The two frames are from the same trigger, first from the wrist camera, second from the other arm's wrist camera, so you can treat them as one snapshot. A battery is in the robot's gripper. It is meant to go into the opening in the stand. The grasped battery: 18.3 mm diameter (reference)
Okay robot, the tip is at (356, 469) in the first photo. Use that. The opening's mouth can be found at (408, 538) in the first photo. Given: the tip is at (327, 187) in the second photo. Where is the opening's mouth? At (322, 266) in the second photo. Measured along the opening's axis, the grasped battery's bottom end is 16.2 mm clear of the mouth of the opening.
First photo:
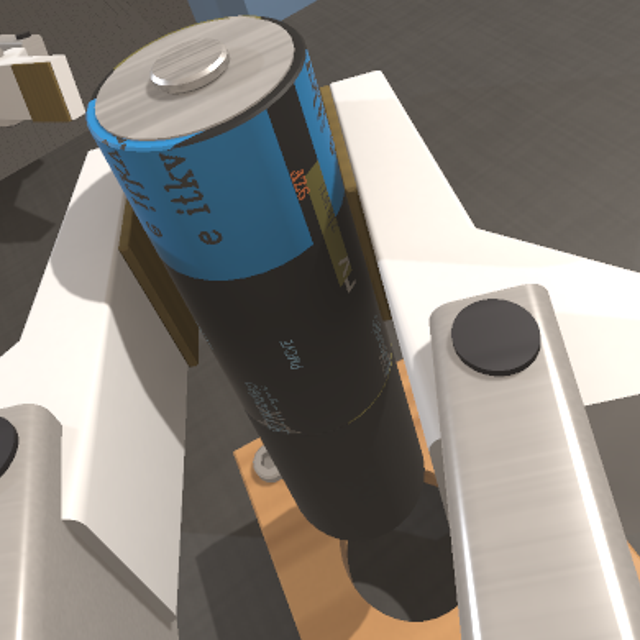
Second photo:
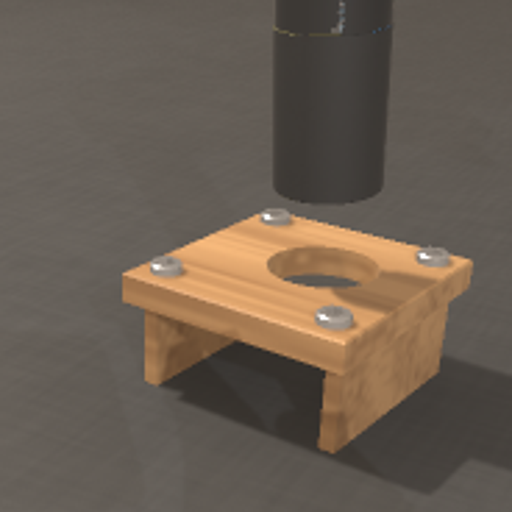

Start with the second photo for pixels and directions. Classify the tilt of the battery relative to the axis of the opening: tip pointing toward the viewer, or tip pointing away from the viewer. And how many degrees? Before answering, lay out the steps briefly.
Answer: If it were straight, the battery would be seen about 73° from end-on
It's seen about 71° from end-on
Its rear end leans 73 - 71 = 2° toward the viewer, so its tip points away from the viewer
Final answer: 2° away
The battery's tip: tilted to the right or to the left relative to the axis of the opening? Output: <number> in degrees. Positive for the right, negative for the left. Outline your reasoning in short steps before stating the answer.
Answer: Tip at (327, 187)
20 mm back along its center line: (331, 63)
If it were straight, that would be at (338, 62)
The difference has a component of 6.6 px to the left
At about 6.42 px/mm, that's 6.6 / 6.42 = 1.0 mm
Its rear end leans asin(1.0 / 20) = 3° that way, so its tip points to the right
Final answer: 3
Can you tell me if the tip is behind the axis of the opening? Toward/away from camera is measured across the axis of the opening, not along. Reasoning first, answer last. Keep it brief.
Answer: The second photo: tip at (327, 187), opening at (322, 266)
The first photo: tip at (356, 469), opening at (408, 538)
Let g be the gap along the axis, d the offset away from the second photo's camera, and s the offset to the right in the second photo
s ≈ -0.3 mm
In the second photo it looks 13.1 mm out along the axis: 0.93 g + 0.36 d = 13.1
In the first photo it looks 9.6 mm out along the axis: 0.32 g - 0.76 d - 0.56 s = 9.6
Solving: g = 16.2 mm, d = -5.6 mm
Final answer: no
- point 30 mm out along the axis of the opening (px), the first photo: (372, 448)
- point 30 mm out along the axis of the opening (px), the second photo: (337, 95)
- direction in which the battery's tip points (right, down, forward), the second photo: [0.05, 0.85, 0.53]
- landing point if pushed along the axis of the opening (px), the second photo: (319, 277)
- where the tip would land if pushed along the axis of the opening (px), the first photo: (376, 513)
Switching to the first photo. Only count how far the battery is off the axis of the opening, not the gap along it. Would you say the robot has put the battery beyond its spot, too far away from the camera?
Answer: Yes
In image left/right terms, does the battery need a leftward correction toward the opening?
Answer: No
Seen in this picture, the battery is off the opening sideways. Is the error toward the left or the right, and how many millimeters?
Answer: Toward the left, 2.9 mm
